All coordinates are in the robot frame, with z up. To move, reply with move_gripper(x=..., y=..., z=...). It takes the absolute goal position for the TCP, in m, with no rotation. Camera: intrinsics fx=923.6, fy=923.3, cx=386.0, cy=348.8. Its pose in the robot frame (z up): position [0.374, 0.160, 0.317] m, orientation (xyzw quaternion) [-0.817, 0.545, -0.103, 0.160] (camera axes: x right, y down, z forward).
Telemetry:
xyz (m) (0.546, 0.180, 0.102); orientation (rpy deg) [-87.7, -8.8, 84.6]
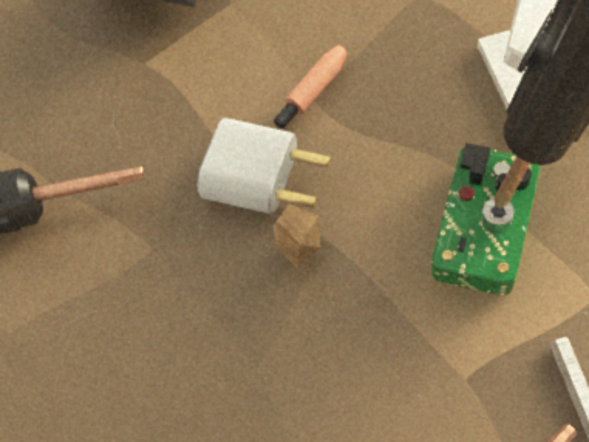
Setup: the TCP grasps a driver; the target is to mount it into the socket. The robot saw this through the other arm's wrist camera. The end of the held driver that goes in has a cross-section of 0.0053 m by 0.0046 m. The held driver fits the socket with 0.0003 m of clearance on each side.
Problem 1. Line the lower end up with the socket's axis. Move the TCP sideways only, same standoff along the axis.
move_gripper(x=0.546, y=0.180, z=0.102)
